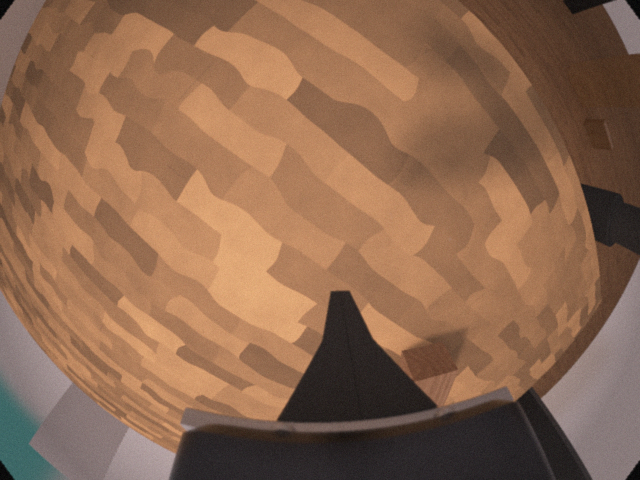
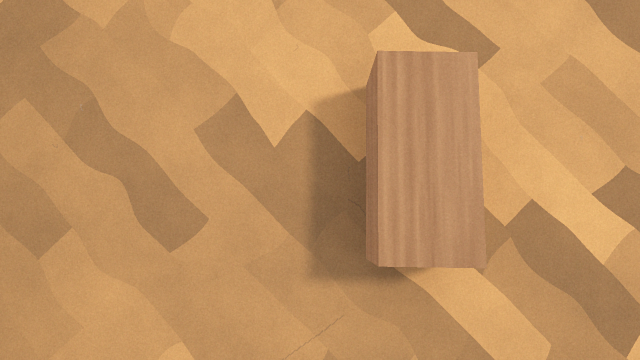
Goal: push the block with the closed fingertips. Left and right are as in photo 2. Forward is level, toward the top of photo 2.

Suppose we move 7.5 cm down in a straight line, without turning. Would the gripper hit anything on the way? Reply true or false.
false
